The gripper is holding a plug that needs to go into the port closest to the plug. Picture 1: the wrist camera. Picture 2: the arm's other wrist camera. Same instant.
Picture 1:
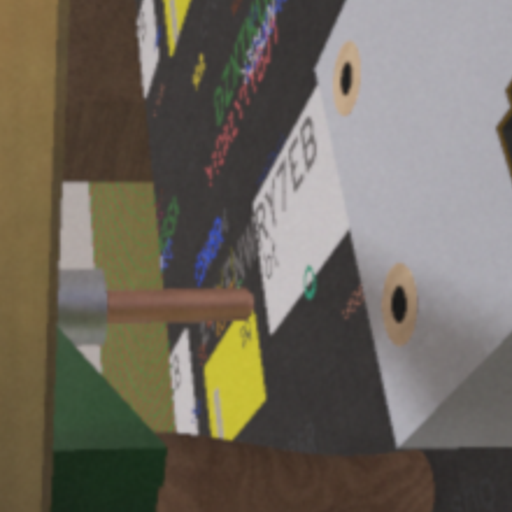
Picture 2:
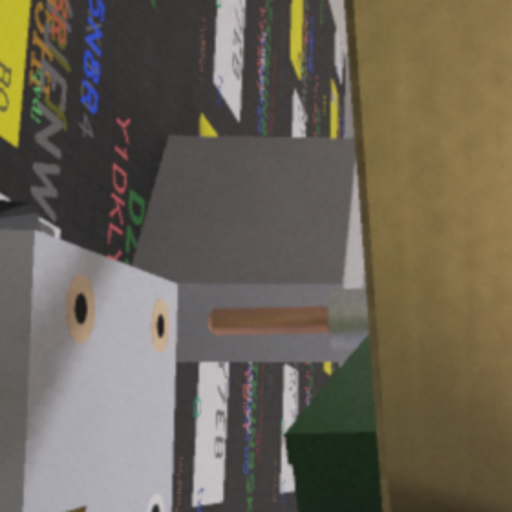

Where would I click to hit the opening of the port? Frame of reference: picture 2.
x=80, y=308
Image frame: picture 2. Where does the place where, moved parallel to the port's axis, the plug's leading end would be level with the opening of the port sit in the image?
x=77, y=321
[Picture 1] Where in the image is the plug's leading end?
x=250, y=304
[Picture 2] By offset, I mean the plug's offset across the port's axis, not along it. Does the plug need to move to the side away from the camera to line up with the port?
Yes
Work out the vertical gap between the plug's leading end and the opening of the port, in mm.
19 mm
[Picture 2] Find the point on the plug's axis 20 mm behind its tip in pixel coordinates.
x=346, y=319
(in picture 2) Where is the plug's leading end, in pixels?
x=210, y=321
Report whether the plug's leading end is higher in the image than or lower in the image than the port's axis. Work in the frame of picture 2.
Lower
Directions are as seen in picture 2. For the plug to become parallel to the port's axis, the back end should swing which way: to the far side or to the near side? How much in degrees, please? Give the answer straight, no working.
0 degrees
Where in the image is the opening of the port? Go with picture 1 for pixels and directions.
x=399, y=304
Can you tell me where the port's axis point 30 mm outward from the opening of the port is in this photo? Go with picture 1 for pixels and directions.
x=158, y=304
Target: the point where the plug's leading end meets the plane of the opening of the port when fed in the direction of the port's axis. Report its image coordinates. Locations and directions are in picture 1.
x=407, y=304
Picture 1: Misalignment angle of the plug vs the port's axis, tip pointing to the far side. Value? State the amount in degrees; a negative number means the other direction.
-1
